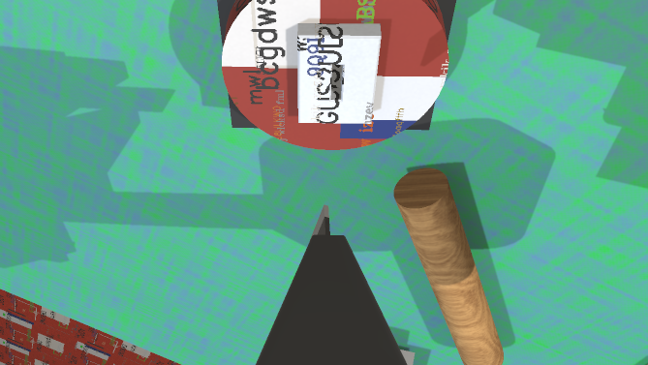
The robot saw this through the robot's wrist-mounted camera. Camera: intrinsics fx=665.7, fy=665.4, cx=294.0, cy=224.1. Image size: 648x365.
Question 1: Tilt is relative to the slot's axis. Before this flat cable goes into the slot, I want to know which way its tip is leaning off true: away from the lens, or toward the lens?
Away from the lens
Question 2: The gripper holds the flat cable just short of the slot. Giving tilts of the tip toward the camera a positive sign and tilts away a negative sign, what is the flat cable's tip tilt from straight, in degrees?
-20°
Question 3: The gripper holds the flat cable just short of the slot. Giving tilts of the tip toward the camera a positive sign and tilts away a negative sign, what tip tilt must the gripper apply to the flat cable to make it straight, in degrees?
+20°
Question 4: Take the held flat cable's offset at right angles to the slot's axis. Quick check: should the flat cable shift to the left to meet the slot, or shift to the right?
It should shift to the right.
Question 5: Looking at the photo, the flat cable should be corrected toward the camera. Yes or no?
Yes
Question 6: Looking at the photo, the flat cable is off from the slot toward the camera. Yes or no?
No
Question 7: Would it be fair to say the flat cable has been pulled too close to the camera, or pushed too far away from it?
pushed
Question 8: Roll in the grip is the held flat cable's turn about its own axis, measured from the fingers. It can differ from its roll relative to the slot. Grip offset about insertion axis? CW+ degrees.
+18°
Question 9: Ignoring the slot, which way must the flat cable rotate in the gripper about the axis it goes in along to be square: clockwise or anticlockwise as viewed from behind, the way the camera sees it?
anticlockwise
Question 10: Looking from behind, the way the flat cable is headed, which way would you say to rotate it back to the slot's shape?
Counterclockwise.
